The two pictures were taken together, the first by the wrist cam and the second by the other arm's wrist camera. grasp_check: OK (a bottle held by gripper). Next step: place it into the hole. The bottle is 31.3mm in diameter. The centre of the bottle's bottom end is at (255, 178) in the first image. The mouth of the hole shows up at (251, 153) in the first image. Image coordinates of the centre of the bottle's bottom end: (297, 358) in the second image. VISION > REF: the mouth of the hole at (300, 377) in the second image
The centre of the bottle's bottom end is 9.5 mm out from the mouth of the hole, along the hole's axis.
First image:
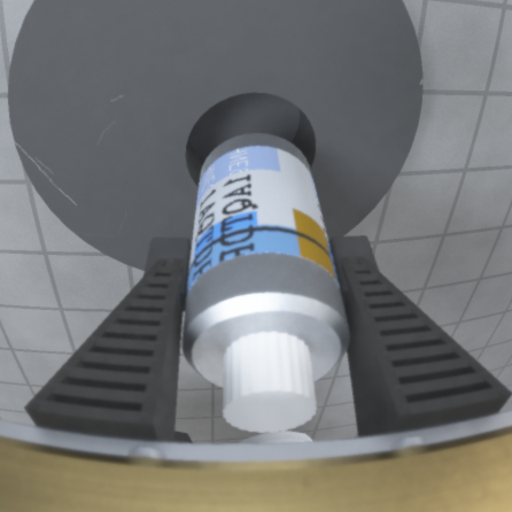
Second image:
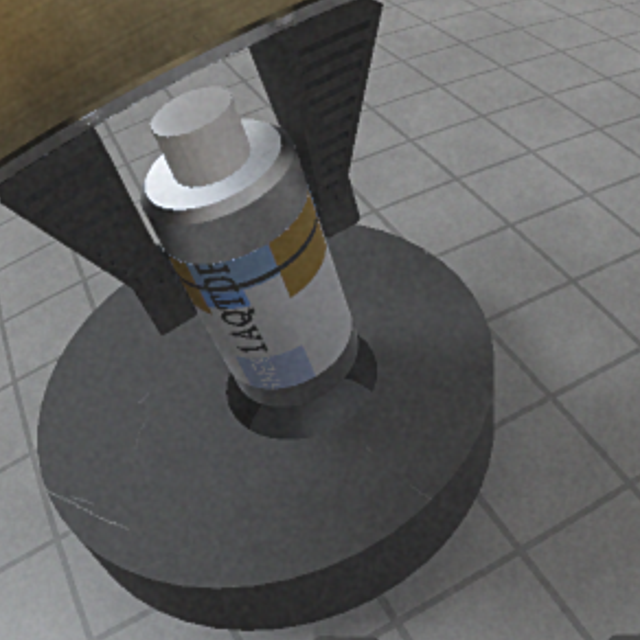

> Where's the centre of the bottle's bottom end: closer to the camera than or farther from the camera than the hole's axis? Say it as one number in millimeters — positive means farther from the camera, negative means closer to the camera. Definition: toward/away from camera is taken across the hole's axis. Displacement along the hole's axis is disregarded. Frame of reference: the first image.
3
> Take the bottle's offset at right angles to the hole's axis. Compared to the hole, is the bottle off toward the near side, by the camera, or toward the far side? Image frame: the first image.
Toward the far side, 3 mm.
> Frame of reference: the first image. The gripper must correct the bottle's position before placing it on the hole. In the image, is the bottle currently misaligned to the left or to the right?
To the left
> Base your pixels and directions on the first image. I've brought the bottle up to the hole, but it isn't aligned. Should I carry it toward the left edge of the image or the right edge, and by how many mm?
The right edge, 1 mm
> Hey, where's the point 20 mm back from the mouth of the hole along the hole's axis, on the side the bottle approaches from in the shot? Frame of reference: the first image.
(262, 191)
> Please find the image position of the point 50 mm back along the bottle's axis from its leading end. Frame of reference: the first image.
(264, 315)
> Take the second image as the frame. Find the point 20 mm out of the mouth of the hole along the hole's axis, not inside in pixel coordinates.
(284, 321)
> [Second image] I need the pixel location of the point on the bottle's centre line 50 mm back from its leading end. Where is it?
(229, 202)
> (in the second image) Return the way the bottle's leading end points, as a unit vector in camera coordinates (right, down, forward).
[0.12, 0.52, 0.85]
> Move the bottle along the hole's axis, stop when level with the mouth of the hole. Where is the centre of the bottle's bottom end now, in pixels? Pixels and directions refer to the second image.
(304, 383)
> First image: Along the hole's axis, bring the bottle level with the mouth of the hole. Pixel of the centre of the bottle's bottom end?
(251, 161)
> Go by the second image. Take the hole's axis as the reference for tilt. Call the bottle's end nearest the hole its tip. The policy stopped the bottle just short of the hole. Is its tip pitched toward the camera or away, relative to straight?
Its tip is pitched away from the camera.
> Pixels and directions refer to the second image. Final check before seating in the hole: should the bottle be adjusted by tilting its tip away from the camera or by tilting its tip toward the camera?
It should be adjusted by tilting its tip 1.7° toward the camera.
